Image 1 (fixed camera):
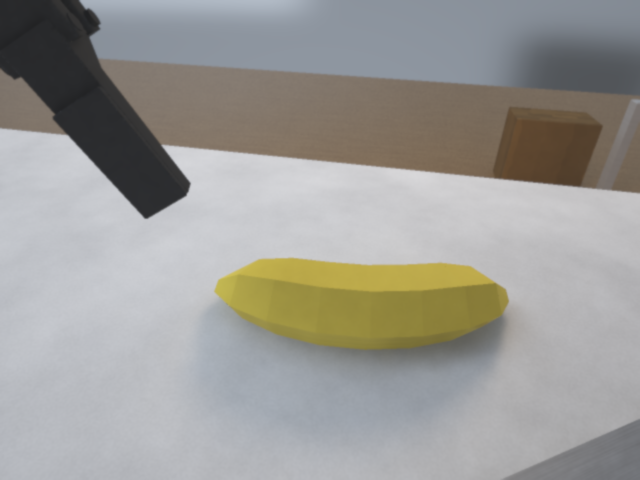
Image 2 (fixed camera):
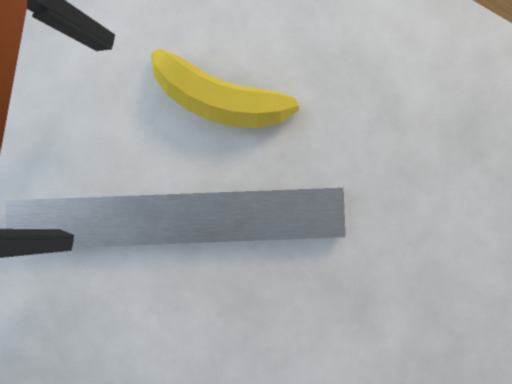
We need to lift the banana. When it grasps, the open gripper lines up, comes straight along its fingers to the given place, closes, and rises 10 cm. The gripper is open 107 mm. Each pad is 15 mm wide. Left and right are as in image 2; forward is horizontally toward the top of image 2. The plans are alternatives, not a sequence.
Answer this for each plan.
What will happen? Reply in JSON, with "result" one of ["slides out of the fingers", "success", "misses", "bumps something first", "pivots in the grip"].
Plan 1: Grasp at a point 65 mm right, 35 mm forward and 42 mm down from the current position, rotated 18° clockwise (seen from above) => {"result": "success"}
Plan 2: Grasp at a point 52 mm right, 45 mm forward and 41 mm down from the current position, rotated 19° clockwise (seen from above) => {"result": "success"}
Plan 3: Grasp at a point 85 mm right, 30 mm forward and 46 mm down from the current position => {"result": "bumps something first"}
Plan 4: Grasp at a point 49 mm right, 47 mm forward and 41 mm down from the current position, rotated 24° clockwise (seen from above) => {"result": "success"}
